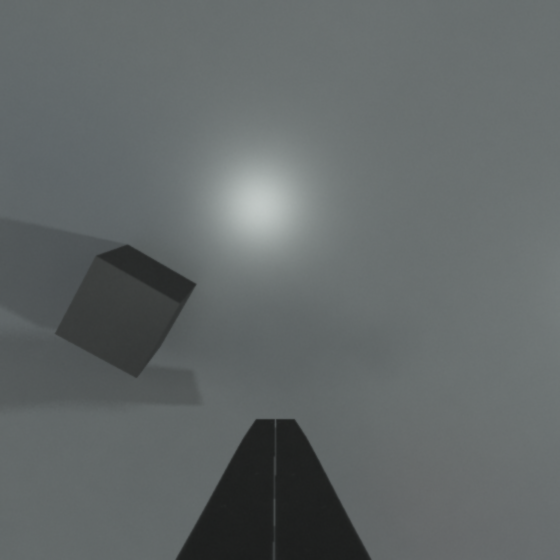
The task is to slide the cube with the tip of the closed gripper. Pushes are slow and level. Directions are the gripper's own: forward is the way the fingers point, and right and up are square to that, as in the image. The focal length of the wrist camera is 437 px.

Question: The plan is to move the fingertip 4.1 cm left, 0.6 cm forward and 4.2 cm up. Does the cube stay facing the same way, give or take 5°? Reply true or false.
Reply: false
